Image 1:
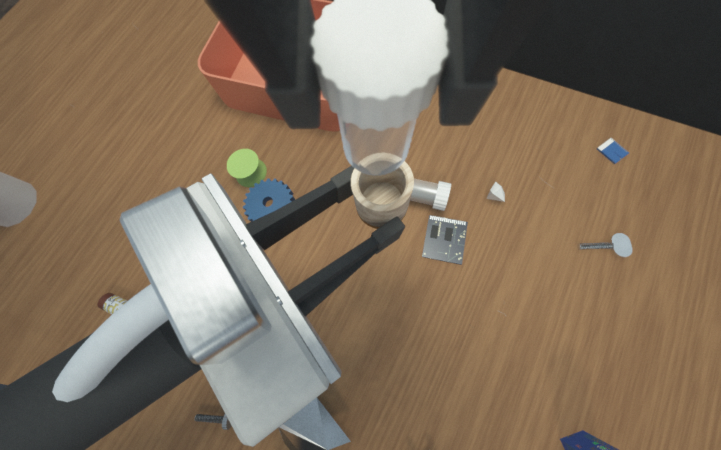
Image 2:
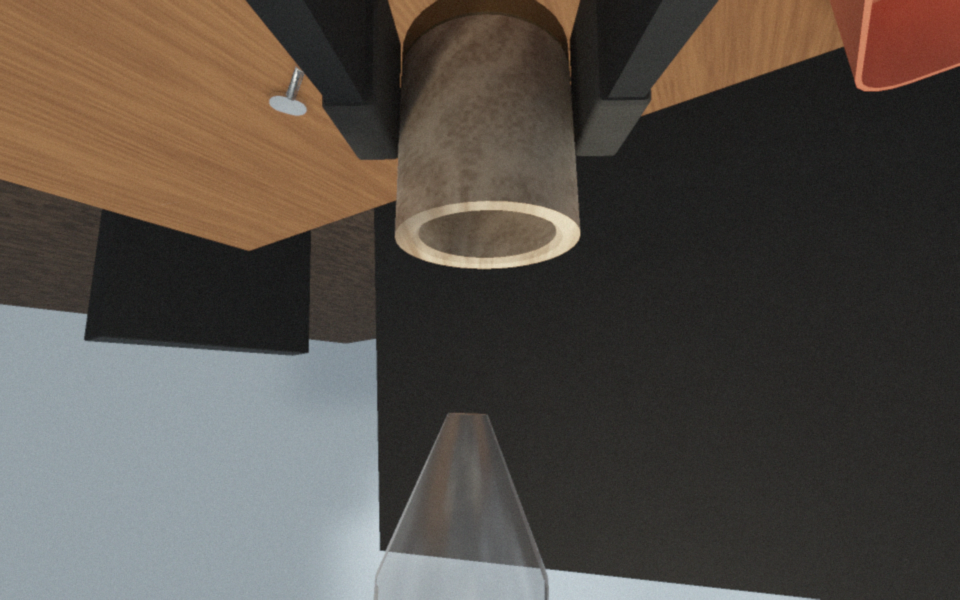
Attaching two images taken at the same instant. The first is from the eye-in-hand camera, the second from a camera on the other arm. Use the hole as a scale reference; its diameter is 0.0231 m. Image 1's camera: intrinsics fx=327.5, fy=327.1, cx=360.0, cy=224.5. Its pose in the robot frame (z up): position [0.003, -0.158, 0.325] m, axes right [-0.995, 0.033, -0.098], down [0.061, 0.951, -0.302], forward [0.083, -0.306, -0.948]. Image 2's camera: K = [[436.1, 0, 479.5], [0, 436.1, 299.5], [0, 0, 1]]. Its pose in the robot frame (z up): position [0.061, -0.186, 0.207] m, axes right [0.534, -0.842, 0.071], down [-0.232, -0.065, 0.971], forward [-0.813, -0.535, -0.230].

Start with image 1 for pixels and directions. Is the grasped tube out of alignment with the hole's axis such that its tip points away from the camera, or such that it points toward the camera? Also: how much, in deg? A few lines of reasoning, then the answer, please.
Tip at (375, 168)
50 mm back along its center line: (378, 88)
If it were straight, that would be at (372, 84)
The difference has a component of 4.6 px toward the camera
At about 3.43 px/mm, that's 4.6 / 3.43 = 1.3 mm
Its back end leans asin(1.3 / 50) = 1° that way, so its tip points away from the camera
=> away, 1 degree
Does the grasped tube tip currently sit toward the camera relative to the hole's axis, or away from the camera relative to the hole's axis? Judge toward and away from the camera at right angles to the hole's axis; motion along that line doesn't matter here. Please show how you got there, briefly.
Image 1: tip at (375, 168), hole at (382, 181)
Image 2: tip at (467, 414), hole at (487, 241)
Let g be the gap along the axis, d the offset away from image 1's camera, and s the offset to the right in image 1
s ≈ -2.9 mm
In image 1 it looks 5.1 mm out along the axis: 0.38 g + 0.92 d + 0.02 s = 5.1
In image 2 it looks 24.0 mm out along the axis: 0.94 g + 0.21 d + 0.28 s = 24.0
Solving: g = 27.7 mm, d = -5.8 mm
=> toward
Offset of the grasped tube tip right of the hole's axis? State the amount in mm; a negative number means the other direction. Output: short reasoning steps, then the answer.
Tip at (375, 168), hole at (382, 181)
Gap along the axis ≈ 27.8 mm
Pushed straight in, it lands at (376, 192)
Its miss has a component of 6.1 px left
Scale that way ≈ 2.08 px/mm
Offset = 6.1 / 2.08 = 2.9 mm
=> -2.9
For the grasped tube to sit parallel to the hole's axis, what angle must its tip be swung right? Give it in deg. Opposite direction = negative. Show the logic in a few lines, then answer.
Tip at (375, 168)
50 mm back along its center line: (378, 88)
If it were straight, that would be at (372, 84)
The difference has a component of 5.2 px right
At about 4.01 px/mm, that's 5.2 / 4.01 = 1.3 mm
Its back end leans asin(1.3 / 50) = 1° that way, so its tip points left
=> 1
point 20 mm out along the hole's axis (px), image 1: (382, 163)
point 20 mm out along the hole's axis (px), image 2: (488, 361)
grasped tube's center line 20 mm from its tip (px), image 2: (462, 572)
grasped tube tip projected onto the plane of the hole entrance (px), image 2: (467, 228)
